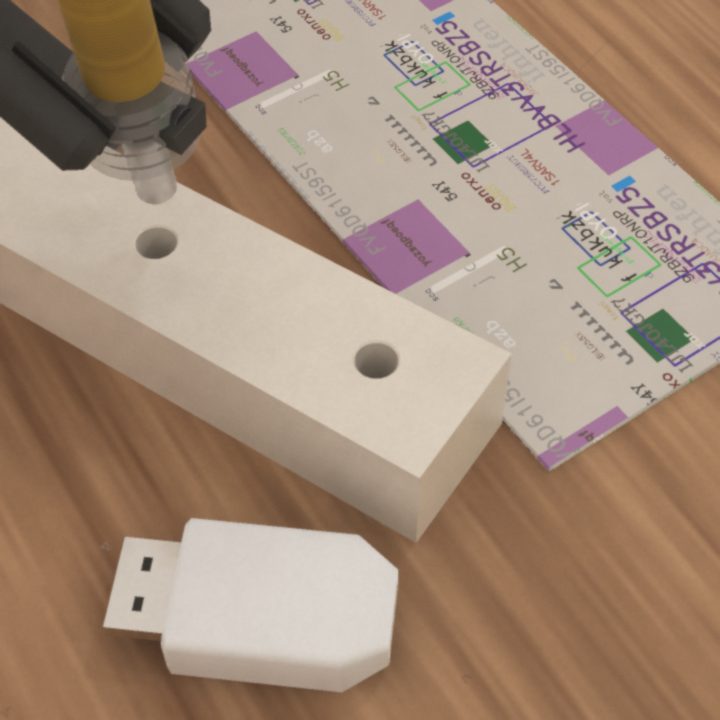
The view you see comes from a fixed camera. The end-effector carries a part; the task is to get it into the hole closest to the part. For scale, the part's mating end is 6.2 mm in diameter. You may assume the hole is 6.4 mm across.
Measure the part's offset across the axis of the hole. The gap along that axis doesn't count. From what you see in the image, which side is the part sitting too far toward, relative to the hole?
The right
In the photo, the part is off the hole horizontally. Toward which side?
The right side
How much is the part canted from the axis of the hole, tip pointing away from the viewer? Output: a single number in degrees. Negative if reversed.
4
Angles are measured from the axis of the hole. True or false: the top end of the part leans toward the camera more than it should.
True
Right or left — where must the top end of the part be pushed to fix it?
It must be pushed to the right.
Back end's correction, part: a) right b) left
a
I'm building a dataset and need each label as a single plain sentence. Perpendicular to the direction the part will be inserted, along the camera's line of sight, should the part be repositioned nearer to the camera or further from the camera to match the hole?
It should be repositioned nearer to the camera.
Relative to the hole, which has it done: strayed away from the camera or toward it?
away
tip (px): [156, 188]
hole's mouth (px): [155, 241]
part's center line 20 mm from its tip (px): [131, 98]
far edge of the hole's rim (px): [153, 226]
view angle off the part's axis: 40°
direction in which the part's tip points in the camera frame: [0.05, 0.52, 0.85]
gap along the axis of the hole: 10.6 mm
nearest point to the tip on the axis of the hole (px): [146, 195]
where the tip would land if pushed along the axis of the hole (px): [165, 234]
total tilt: 5°
